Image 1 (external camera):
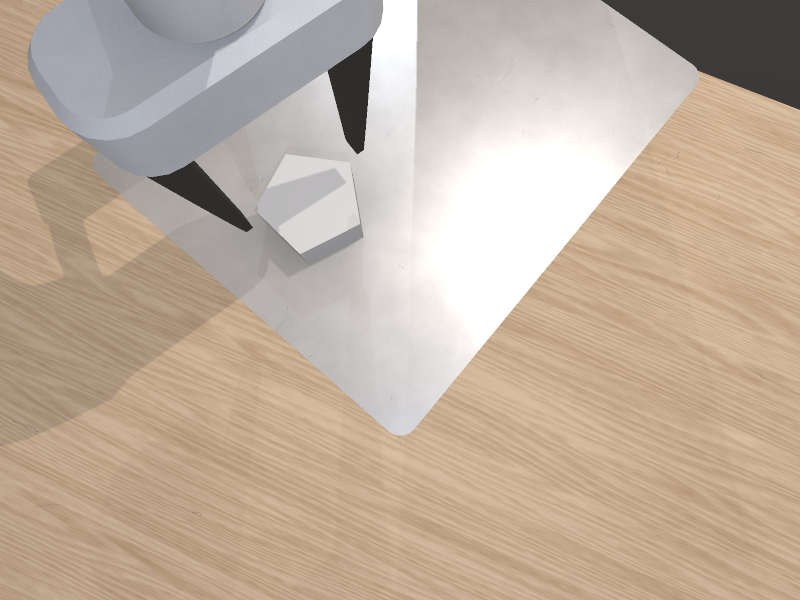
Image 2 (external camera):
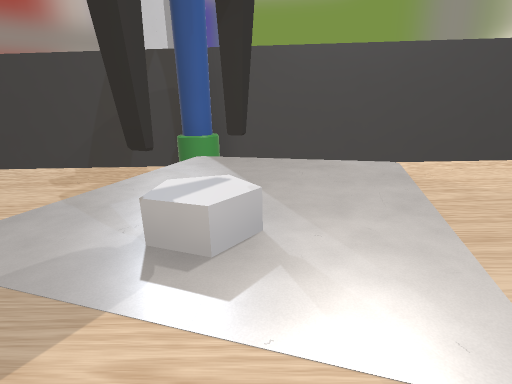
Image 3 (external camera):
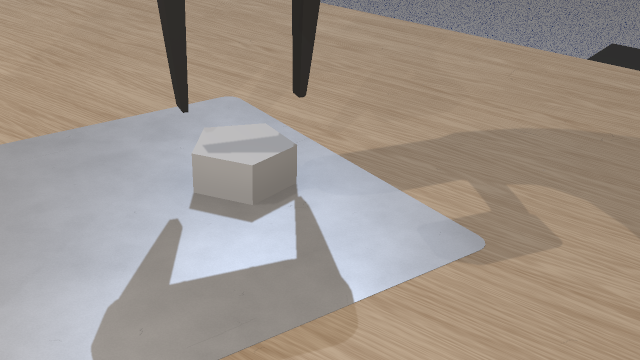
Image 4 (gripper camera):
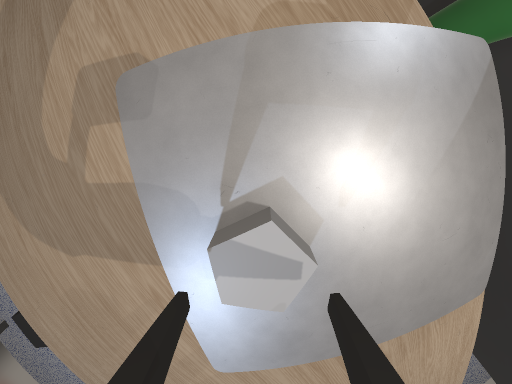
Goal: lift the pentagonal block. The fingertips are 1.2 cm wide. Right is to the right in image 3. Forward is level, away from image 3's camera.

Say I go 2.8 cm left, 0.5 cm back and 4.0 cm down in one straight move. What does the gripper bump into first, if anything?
The pentagonal block
